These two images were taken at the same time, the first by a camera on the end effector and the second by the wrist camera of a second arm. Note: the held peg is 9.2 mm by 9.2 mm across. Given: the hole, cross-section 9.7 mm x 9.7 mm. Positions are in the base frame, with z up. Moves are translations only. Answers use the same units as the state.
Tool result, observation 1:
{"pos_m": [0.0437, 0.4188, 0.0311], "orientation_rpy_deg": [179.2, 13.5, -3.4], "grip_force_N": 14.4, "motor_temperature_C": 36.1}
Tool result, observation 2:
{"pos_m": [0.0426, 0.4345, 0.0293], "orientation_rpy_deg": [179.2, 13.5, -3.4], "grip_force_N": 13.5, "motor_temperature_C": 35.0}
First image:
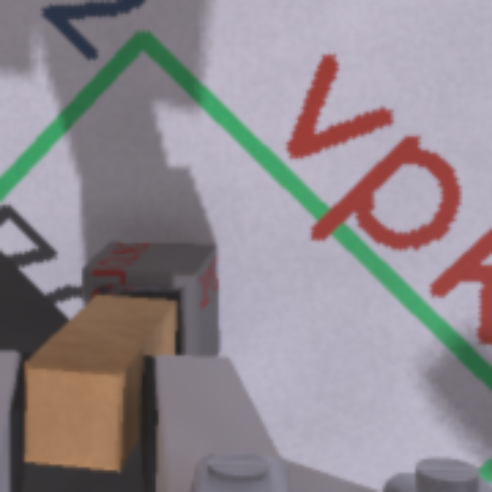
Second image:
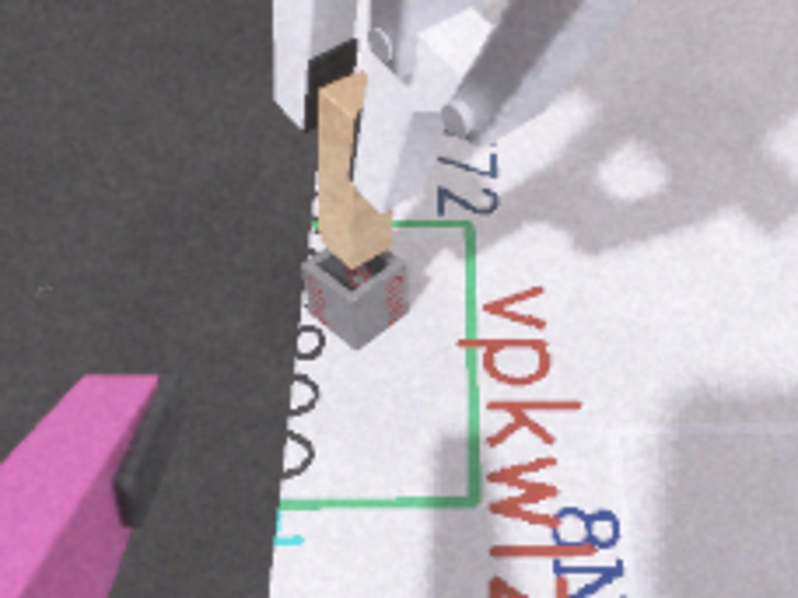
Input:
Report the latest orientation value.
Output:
[179.2, 13.5, -3.4]
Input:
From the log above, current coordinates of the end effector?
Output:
[0.0426, 0.4345, 0.0293]
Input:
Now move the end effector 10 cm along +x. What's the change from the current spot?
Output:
[0.1000, 0.0000, 0.0000]
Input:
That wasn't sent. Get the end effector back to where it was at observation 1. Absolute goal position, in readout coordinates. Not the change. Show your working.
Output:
Now at [0.0426, 0.4345, 0.0293]
Move by [0.0011, -0.0157, 0.0018]
x: 0.0426 + 0.0011 = 0.0437
y: 0.4345 - 0.0157 = 0.4188
z: 0.0293 + 0.0018 = 0.0311
Answer: [0.0437, 0.4188, 0.0311]
